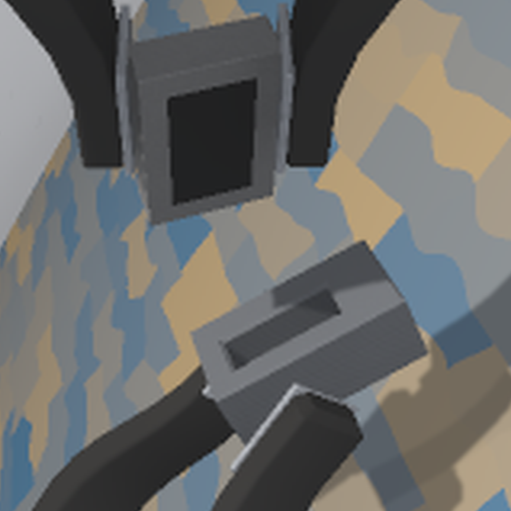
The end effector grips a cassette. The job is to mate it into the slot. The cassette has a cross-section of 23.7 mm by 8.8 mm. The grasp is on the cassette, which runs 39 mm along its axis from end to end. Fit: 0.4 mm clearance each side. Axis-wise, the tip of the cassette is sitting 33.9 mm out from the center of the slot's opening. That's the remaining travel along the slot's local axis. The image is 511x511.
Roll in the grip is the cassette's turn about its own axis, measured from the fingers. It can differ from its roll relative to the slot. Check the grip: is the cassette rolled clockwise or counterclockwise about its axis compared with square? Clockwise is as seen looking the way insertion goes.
counterclockwise
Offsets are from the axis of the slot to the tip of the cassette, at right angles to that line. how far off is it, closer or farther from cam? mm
farther, 4 mm
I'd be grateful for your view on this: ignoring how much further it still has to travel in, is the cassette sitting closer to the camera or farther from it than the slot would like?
farther
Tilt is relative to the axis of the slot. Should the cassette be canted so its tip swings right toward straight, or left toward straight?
Right
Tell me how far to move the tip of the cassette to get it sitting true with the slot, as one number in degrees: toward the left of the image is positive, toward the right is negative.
-17°
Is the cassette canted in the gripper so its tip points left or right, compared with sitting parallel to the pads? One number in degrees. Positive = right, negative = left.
0
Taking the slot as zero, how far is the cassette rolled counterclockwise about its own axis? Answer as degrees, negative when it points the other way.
-2
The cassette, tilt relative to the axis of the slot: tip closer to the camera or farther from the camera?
farther
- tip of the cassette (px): [205, 193]
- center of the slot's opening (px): [280, 325]
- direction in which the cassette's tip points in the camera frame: [-0.02, 0.51, 0.86]
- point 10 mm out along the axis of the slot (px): [261, 291]
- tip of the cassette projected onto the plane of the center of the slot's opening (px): [275, 316]
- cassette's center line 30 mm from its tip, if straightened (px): [131, 64]
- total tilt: 31°
